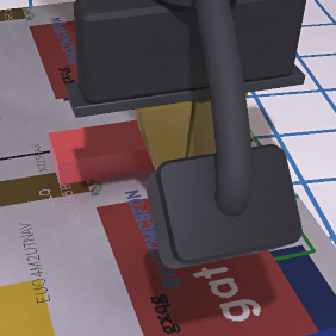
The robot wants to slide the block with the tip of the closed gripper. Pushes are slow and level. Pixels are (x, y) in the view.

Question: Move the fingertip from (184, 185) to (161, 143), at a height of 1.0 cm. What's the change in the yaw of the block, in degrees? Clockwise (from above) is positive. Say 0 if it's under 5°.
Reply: -18
